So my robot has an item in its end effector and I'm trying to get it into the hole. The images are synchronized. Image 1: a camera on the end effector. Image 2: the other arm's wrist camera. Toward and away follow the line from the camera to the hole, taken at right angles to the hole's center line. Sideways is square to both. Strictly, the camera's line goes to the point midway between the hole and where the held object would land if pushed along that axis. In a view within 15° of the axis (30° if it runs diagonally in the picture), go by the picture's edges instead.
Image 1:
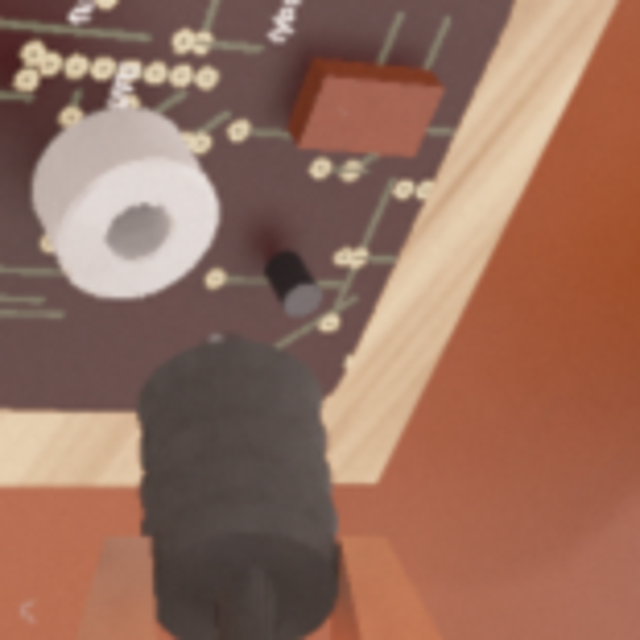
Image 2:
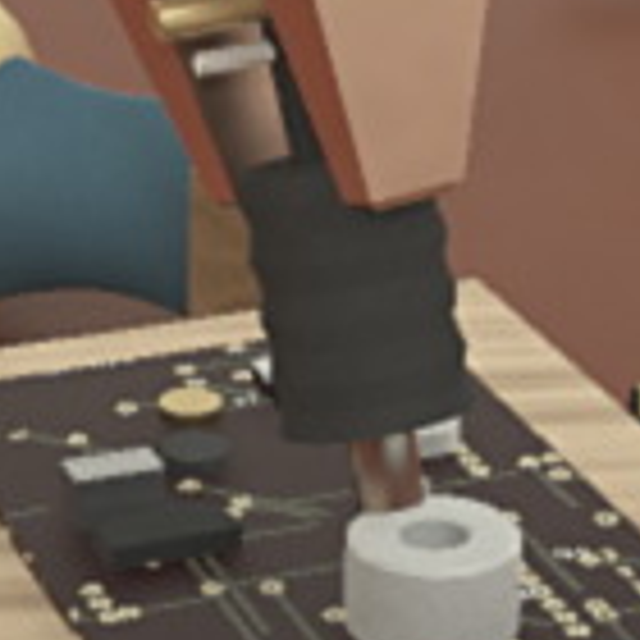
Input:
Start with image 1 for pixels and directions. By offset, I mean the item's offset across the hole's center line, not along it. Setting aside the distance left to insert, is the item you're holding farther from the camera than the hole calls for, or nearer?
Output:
Farther
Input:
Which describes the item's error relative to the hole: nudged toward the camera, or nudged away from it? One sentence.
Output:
It's nudged away from the camera.
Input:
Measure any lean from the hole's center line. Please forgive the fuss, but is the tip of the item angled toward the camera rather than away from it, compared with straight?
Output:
No
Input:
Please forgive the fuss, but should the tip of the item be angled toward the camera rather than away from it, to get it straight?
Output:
Yes
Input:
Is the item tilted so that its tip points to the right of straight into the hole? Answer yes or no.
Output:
yes
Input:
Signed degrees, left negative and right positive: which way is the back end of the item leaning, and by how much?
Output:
-15°
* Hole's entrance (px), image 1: [139, 233]
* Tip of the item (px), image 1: [225, 355]
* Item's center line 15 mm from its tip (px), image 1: [236, 494]
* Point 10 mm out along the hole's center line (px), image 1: [182, 316]
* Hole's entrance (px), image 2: [433, 532]
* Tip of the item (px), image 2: [392, 505]
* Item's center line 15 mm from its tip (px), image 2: [356, 295]
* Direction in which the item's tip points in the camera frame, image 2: [0.17, 0.97, 0.15]
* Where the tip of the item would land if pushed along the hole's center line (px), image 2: [391, 588]
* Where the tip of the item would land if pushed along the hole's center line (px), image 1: [197, 303]
